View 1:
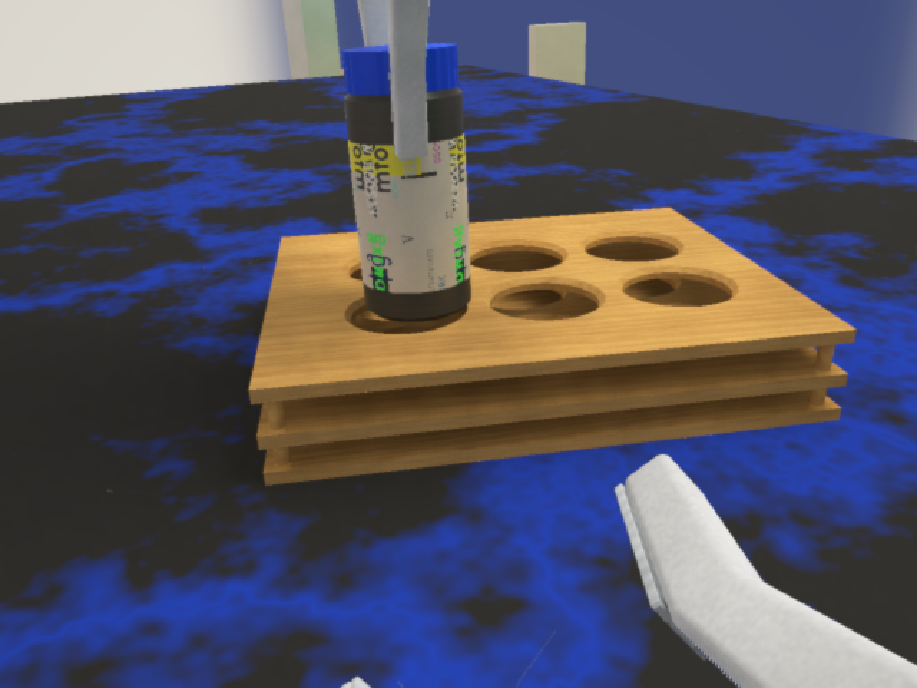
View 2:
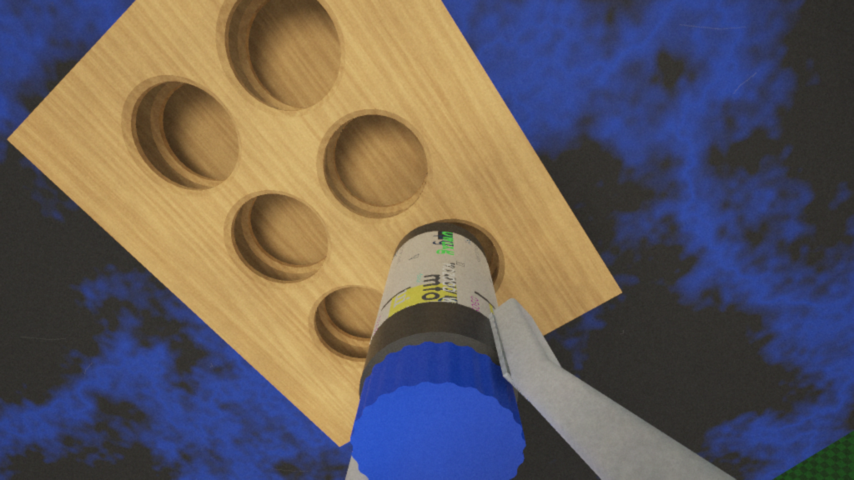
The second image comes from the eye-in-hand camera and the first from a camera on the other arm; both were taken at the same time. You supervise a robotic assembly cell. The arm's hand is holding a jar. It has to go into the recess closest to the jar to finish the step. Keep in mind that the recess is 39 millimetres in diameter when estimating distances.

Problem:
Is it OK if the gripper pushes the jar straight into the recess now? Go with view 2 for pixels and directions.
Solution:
Not yet. Shift the jar 4.7 mm right and 2.6 mm farther from the camera. Then guide it straight in.
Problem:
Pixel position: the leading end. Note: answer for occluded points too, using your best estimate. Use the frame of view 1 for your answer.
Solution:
[418, 304]
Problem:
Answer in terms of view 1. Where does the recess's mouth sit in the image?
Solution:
[406, 309]
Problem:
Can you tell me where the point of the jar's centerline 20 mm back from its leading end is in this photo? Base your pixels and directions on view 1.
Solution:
[414, 249]
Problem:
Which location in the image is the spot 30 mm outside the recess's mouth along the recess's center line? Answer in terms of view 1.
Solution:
[400, 225]
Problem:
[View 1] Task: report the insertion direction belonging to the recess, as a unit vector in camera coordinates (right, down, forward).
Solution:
[0.04, 0.90, 0.43]
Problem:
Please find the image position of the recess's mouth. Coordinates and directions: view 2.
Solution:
[451, 269]
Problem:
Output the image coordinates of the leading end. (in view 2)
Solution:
[439, 264]
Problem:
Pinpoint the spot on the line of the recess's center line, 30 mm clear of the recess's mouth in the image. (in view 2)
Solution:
[454, 309]
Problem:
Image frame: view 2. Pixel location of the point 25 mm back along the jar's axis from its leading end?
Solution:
[439, 297]
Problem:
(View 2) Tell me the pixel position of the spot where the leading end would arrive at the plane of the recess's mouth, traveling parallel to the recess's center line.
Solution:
[439, 263]
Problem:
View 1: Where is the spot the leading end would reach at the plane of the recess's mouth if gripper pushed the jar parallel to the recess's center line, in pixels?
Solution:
[418, 305]
